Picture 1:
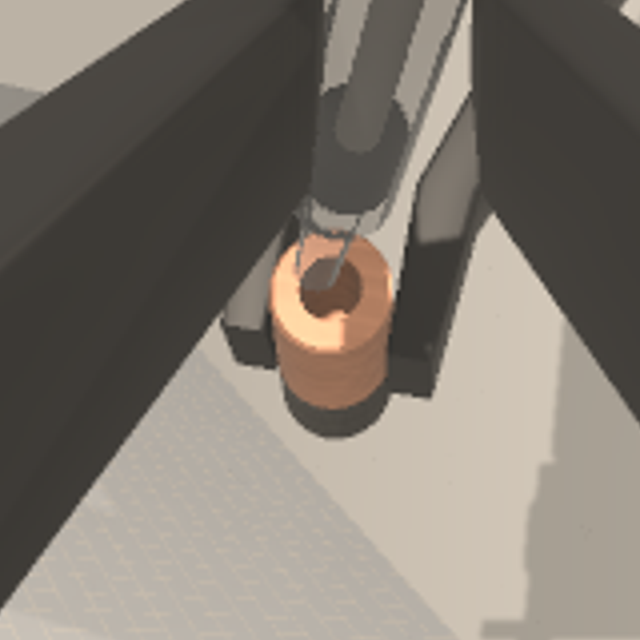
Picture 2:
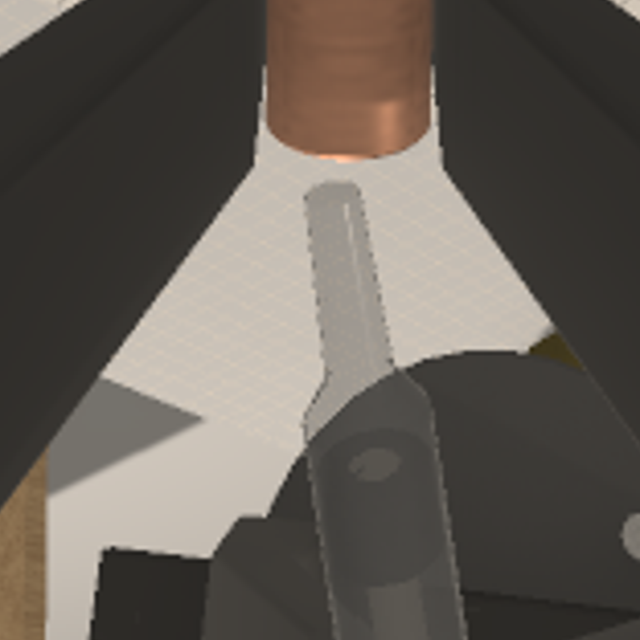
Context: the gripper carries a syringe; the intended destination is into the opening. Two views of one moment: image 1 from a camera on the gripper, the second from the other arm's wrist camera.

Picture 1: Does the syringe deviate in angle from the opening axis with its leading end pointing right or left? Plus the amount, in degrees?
10° left

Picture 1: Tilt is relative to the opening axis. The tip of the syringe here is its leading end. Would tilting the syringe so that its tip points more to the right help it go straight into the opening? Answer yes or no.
yes
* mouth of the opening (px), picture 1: [330, 287]
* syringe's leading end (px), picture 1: [315, 269]
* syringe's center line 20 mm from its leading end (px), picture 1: [347, 166]
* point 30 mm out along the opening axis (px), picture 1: [318, 133]
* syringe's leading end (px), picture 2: [332, 193]
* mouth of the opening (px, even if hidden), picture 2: [348, 125]
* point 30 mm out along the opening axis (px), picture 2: [342, 527]
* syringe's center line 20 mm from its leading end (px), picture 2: [374, 463]
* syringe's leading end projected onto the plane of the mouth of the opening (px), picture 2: [332, 121]
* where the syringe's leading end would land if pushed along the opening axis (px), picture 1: [318, 293]
